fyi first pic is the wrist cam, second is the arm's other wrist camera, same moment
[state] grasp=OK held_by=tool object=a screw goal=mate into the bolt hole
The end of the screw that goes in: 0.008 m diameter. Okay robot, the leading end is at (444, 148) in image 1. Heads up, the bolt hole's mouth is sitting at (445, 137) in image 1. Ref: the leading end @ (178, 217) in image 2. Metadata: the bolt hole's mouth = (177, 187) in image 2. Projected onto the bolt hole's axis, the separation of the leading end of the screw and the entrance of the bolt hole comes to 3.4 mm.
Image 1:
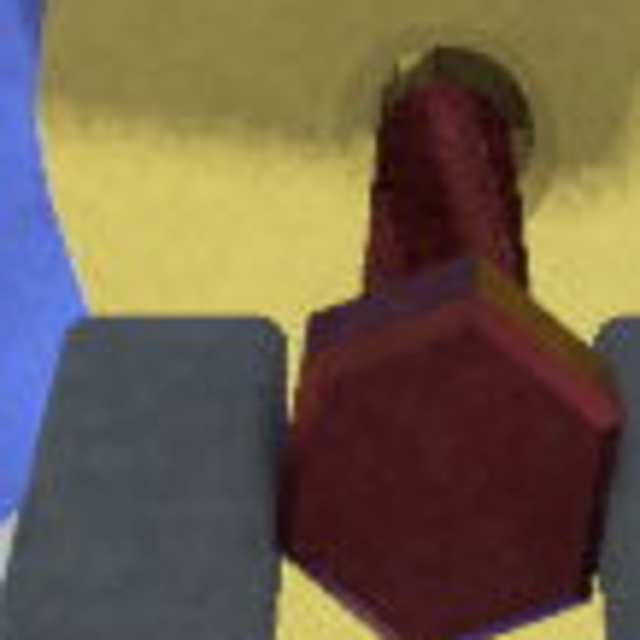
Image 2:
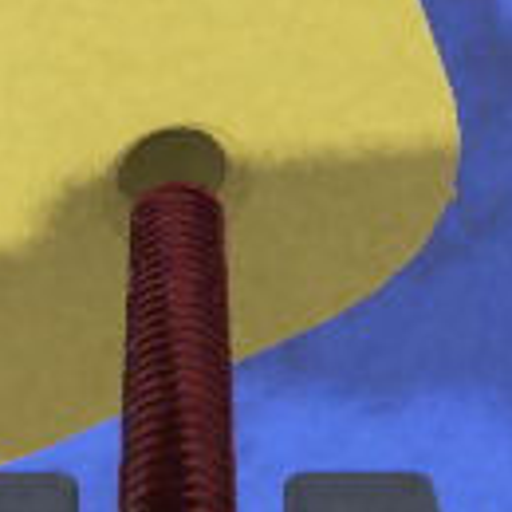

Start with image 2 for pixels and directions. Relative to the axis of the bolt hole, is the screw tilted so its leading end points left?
no
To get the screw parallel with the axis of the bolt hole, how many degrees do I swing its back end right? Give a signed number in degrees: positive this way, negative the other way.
+13
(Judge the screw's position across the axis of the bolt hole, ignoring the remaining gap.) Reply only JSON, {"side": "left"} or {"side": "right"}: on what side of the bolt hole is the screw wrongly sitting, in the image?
{"side": "left"}
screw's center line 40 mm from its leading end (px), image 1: (446, 434)
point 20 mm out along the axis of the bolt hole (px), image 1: (354, 249)
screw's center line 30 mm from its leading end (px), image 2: (177, 508)
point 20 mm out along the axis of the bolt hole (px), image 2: (239, 352)
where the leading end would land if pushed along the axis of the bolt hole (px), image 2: (168, 192)
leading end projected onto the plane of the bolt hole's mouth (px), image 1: (458, 131)
